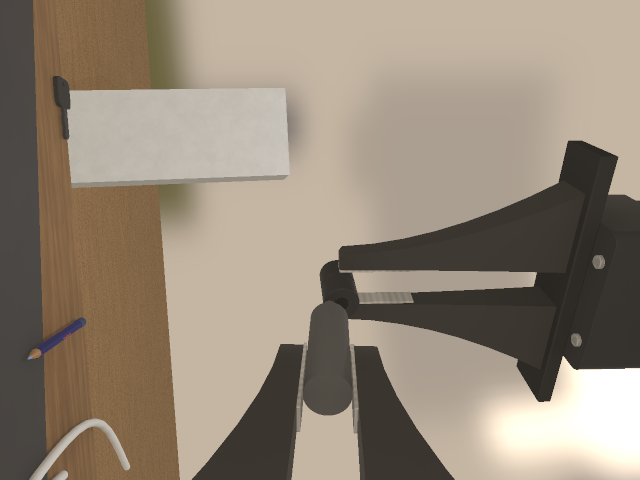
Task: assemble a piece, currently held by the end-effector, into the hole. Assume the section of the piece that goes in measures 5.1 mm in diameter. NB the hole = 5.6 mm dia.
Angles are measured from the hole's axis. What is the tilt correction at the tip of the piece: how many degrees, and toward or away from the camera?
8° toward the camera

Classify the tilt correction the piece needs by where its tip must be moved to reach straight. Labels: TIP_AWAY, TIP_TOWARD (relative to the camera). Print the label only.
TIP_TOWARD

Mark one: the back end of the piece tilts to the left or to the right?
left

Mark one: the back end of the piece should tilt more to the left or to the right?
right

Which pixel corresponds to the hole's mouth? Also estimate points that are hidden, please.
(341, 304)

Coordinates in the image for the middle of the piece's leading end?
(329, 306)

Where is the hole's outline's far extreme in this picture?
(342, 310)

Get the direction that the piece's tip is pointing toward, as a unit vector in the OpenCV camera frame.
[0.02, -0.30, 0.95]

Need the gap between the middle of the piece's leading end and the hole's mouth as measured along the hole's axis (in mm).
2

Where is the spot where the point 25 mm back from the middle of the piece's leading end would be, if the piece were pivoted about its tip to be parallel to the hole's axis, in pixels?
(336, 351)

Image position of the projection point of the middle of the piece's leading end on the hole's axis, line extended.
(342, 306)

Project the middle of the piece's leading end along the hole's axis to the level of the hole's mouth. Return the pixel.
(329, 304)
